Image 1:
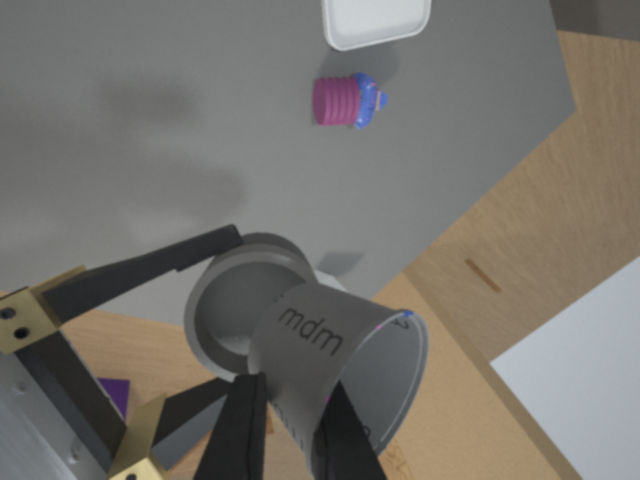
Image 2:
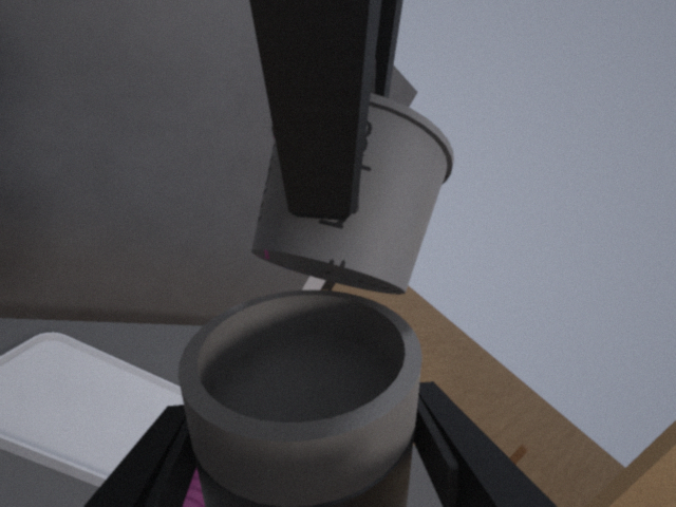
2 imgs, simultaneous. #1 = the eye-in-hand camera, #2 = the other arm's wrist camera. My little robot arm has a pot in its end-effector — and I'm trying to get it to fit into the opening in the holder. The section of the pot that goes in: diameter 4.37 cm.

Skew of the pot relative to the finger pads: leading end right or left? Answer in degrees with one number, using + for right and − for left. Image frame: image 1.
-35

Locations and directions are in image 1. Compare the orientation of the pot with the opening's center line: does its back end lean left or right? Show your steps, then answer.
Leading end at (299, 336)
30 mm back along its center line: (359, 382)
If it were straight, that would be at (309, 388)
The difference has a component of 53.2 px right
At about 3.32 px/mm, that's 53.2 / 3.32 = 16.0 mm
Its back end leans asin(16.0 / 30) = 32° that way, so its leading end points left
Answer: right

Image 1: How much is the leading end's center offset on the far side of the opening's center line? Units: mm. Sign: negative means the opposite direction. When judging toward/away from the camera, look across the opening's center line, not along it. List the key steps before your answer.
Image 1: leading end at (299, 336), opening at (258, 321)
Image 2: leading end at (327, 274), opening at (304, 340)
Let g be the gap along the axis, d the offset away from image 1's camera, and s the offset to the right in image 1
s ≈ 15.0 mm
In image 1 it looks 5.6 mm out along the axis: 0.43 g + 0.9 d - 0.12 s = 5.6
In image 2 it looks 17.5 mm out along the axis: 0.82 g - 0.19 d + 0.53 s = 17.5
Solving: g = 12.2 mm, d = 2.4 mm
Answer: 2.4

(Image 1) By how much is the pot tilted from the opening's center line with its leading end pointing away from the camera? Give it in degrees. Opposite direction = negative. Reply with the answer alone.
-10

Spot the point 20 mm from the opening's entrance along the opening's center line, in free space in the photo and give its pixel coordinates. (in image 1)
(257, 346)

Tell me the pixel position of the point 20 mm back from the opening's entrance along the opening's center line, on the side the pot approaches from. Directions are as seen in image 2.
(301, 267)

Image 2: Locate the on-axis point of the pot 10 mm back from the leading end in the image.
(337, 240)

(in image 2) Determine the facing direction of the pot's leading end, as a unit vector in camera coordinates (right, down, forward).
[-0.26, 0.95, -0.18]

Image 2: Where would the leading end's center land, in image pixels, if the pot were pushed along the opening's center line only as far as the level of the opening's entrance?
(328, 312)

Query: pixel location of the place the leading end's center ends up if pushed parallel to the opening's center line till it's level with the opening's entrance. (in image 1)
(296, 322)

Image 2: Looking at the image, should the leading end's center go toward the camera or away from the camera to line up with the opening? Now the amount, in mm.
toward, 13.6 mm

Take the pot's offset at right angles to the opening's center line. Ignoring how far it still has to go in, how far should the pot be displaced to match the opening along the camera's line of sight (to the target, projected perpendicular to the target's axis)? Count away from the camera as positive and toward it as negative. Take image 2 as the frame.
-13.6 mm

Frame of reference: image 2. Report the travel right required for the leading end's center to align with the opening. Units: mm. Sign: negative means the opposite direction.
-6.8
